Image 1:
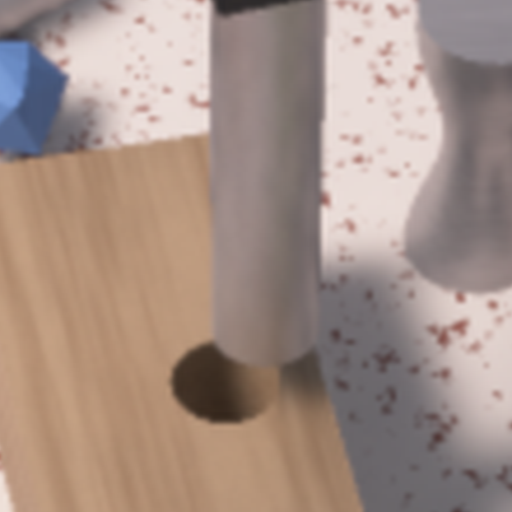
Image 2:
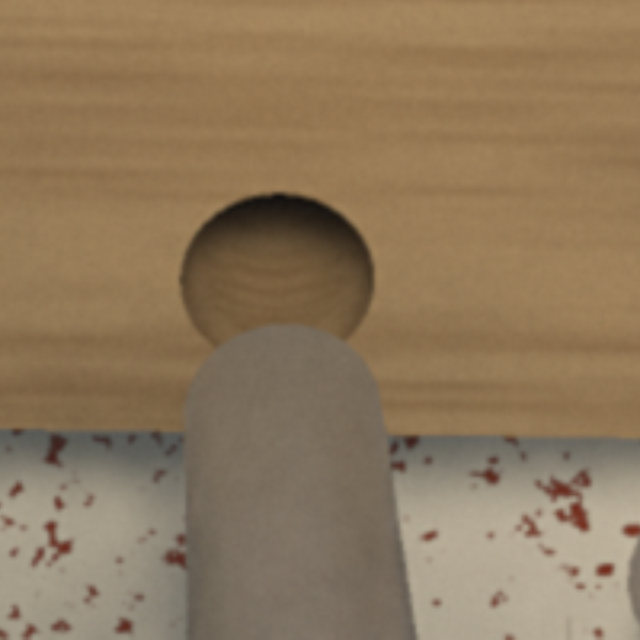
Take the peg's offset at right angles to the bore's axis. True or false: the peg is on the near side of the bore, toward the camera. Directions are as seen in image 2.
False
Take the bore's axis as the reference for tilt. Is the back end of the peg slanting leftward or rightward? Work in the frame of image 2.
It slants rightward.
